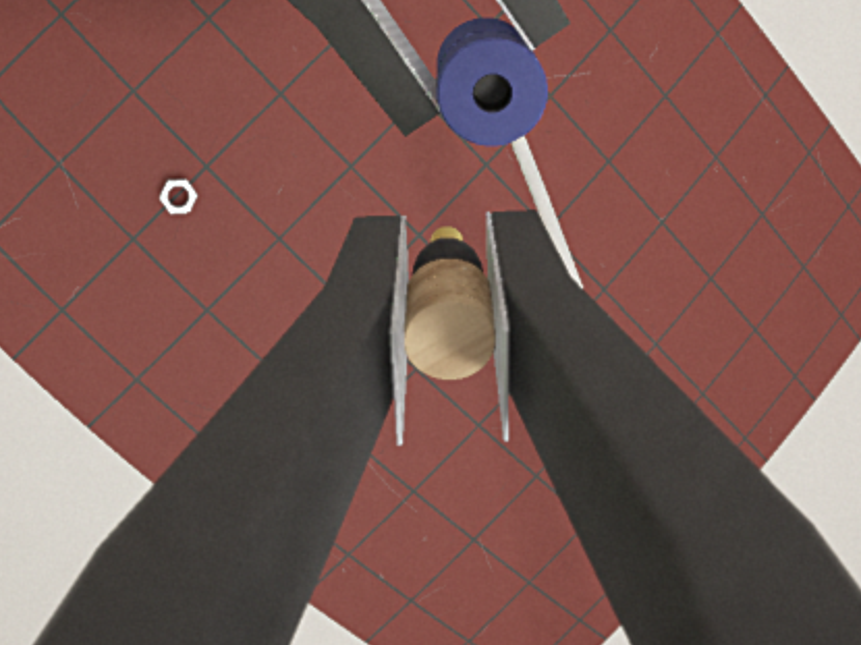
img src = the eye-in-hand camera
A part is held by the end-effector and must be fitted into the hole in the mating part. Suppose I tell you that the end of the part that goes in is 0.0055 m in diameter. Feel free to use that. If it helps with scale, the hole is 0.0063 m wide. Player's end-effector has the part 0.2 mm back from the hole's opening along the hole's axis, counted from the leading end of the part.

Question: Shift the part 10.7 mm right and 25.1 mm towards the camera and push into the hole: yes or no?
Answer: Yes. It's already straight, so go ahead.
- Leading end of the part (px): [446, 240]
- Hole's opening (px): [492, 93]
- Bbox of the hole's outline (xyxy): [473, 74, 511, 111]
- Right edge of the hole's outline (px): [511, 91]
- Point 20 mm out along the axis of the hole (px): [501, 125]
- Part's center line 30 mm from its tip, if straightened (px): [449, 319]
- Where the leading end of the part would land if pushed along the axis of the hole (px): [446, 240]
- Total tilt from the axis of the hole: 0°
